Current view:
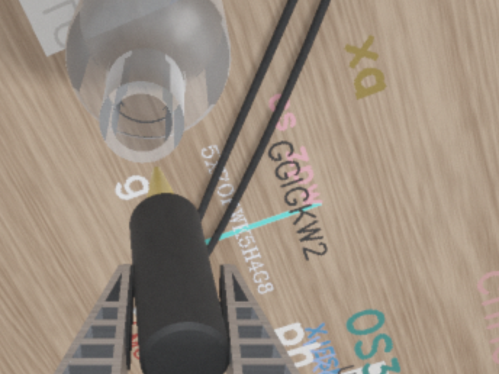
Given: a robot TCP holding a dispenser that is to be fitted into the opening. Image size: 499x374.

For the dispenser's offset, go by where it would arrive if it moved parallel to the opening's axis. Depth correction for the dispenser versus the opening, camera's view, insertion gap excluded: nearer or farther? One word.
nearer
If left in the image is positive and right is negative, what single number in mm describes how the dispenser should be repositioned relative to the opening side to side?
+5.0 mm
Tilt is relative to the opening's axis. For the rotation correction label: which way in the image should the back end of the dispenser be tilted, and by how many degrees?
Left, 5°
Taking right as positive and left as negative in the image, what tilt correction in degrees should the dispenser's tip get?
5°
